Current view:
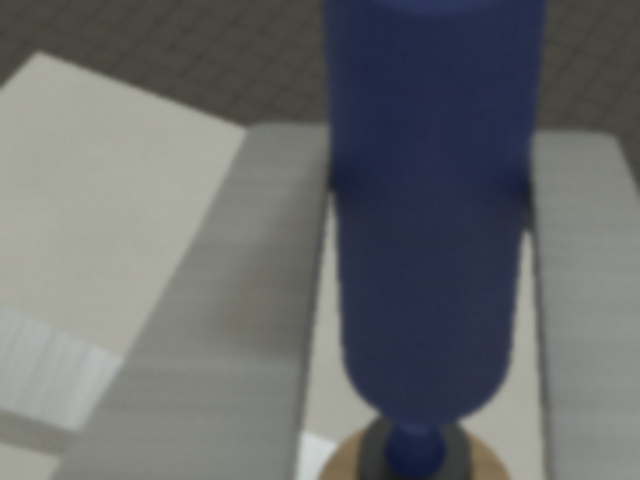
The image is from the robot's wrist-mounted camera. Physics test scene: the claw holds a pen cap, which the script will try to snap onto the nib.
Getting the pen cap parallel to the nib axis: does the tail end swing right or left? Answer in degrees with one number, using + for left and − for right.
-0.3

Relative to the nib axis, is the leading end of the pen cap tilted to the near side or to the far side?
Far side

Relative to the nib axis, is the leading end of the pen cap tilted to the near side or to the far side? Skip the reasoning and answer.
Far side

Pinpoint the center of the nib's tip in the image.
[416, 417]

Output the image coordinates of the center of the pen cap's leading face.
[426, 349]

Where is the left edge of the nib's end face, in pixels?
[396, 417]

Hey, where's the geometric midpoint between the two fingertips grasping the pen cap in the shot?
[430, 151]

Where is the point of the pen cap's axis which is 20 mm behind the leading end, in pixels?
[429, 226]

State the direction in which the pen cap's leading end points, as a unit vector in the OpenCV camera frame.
[0.01, 0.50, 0.87]

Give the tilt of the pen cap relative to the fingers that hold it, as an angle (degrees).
56.4

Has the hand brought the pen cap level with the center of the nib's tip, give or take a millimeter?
No

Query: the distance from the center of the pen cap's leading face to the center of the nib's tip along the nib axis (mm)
9.9

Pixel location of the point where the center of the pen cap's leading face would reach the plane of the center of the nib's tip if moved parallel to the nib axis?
[424, 418]

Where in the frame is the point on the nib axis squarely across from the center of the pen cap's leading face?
[418, 349]
